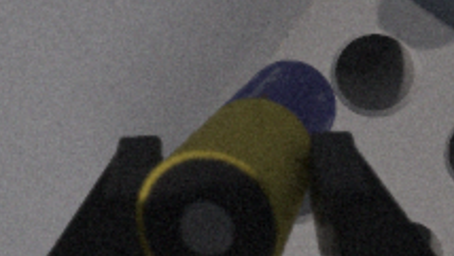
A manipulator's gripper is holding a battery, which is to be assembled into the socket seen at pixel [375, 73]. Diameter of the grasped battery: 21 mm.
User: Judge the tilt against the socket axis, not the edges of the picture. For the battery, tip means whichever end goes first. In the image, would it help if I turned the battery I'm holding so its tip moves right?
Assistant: No
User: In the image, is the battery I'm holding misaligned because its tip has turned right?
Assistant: Yes
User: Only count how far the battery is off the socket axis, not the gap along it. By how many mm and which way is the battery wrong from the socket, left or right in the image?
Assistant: 23.7 mm left
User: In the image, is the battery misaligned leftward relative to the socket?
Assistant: Yes
